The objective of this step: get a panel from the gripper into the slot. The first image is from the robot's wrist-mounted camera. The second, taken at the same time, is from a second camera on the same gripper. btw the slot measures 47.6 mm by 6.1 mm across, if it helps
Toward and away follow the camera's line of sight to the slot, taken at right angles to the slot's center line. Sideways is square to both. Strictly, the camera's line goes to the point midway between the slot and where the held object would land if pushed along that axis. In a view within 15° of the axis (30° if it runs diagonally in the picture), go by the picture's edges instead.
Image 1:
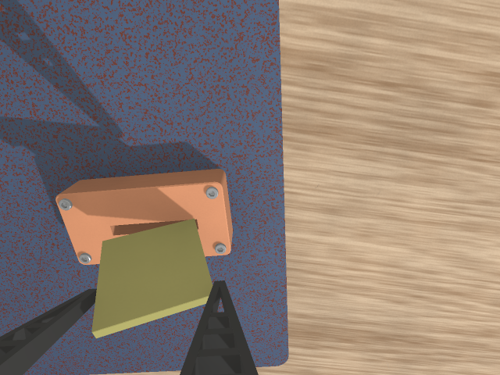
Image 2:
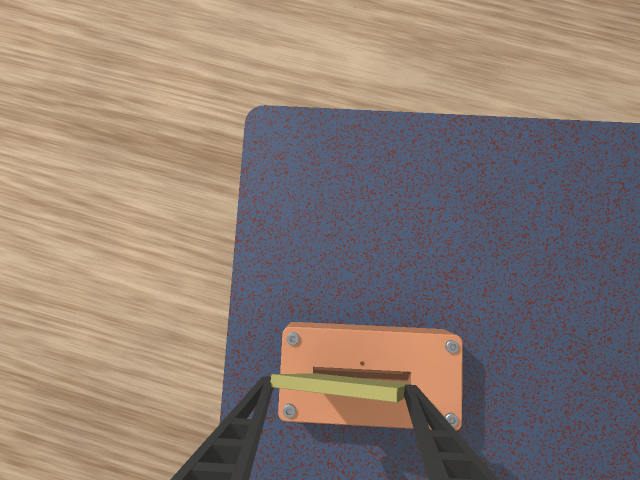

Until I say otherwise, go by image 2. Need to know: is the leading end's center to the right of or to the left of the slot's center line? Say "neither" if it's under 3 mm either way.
neither
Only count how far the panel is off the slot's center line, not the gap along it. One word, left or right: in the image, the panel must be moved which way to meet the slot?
right
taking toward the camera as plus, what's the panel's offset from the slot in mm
-1.1 mm
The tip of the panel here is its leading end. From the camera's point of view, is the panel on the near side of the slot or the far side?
The far side.
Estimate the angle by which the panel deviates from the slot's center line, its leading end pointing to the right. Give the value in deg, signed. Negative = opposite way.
12
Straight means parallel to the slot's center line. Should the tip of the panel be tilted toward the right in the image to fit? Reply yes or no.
no
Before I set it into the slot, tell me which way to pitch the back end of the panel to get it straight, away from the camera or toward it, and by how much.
Away from the camera by 18°
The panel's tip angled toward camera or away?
away
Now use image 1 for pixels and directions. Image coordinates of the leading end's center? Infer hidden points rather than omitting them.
(151, 232)
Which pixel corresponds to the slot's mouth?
(154, 227)
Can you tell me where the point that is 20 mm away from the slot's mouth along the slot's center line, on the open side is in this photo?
(141, 248)
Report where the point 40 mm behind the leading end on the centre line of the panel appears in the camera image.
(156, 295)
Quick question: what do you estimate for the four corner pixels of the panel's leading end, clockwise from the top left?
(102, 240), (194, 218), (195, 224), (105, 247)
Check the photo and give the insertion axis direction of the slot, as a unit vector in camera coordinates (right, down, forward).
[0.00, -0.39, 0.92]
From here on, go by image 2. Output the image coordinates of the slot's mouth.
(361, 375)
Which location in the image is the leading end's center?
(361, 383)
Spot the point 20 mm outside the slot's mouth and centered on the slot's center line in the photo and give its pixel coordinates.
(365, 387)
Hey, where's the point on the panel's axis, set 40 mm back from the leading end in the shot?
(337, 386)
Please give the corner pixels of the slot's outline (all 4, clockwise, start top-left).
(313, 366), (411, 371), (411, 384), (312, 379)
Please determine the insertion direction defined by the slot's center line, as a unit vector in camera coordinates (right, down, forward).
[0.03, 0.10, 1.00]
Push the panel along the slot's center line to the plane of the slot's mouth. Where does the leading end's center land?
(359, 378)
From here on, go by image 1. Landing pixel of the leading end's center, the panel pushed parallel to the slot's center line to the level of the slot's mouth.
(155, 224)
